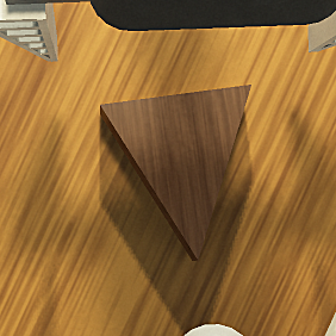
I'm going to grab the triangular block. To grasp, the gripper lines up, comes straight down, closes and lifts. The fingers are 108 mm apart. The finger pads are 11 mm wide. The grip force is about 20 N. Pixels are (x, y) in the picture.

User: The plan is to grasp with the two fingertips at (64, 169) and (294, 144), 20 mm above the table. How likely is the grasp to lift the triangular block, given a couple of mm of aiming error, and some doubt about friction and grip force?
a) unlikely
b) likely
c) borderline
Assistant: b
